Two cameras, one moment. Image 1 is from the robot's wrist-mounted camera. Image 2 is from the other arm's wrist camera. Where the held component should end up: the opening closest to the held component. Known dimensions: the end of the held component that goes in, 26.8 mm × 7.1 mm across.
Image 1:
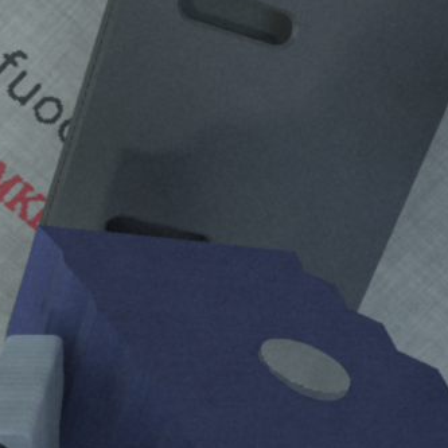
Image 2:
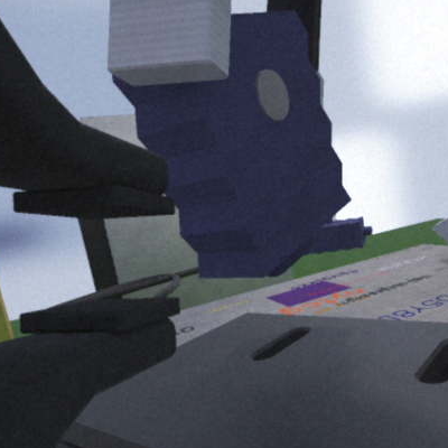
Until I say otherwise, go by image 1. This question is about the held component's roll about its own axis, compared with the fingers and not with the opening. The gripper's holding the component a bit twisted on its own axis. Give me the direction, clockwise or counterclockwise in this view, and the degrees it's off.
Clockwise, 19°
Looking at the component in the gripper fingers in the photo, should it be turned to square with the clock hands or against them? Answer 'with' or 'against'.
against
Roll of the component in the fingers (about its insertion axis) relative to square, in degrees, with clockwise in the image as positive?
19°
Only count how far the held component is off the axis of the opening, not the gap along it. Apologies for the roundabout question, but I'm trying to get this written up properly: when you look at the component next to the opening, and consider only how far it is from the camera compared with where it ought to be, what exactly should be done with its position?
Move it farther from the camera
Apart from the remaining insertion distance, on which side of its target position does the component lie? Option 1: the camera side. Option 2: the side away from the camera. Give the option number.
1
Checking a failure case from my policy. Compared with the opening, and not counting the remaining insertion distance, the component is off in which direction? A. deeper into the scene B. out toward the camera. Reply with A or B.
B
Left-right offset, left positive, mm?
7.0 mm
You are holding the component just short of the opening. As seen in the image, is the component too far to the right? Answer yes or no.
No
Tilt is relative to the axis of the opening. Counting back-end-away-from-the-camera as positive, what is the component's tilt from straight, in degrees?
9 degrees
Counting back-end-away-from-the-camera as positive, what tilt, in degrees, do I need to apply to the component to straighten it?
-9 degrees
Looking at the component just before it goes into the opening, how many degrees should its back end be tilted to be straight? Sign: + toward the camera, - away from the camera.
+9°
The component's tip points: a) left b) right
a
